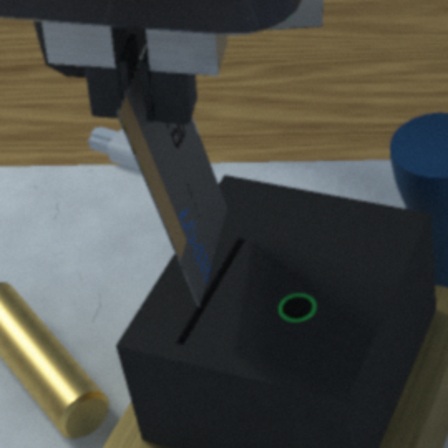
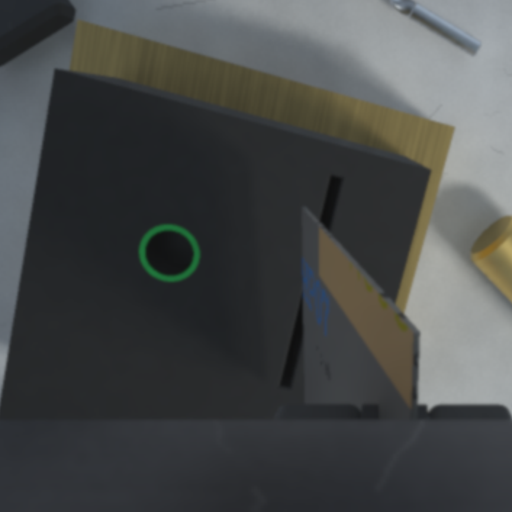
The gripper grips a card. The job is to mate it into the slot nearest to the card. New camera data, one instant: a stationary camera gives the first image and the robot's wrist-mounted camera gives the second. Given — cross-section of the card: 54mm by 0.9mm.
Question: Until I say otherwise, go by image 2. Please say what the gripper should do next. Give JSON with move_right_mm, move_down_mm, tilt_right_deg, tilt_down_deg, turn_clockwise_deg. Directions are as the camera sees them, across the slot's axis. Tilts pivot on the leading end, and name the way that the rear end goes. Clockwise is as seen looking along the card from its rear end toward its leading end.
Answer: {"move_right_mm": 1.2, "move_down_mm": -5.5, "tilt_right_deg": -10, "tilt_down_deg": -3, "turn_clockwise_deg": 14}
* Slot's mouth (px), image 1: [212, 288]
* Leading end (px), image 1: [213, 255]
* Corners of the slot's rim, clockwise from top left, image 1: [238, 237], [245, 238], [183, 344], [176, 342]
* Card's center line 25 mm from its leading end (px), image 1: [192, 203]
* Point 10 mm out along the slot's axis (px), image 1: [208, 269]
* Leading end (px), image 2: [305, 319]
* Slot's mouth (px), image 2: [309, 285]
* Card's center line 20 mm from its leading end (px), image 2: [320, 349]
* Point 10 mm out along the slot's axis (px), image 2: [309, 294]
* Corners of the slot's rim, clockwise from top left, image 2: [330, 175], [342, 178], [290, 388], [279, 386]
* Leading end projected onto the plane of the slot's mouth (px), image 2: [305, 306]
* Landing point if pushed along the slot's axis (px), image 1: [217, 278]

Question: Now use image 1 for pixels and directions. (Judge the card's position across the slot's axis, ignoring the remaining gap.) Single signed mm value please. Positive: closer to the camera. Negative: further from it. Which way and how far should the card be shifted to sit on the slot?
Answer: 4.8

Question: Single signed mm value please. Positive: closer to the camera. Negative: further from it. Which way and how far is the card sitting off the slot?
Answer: -4.8
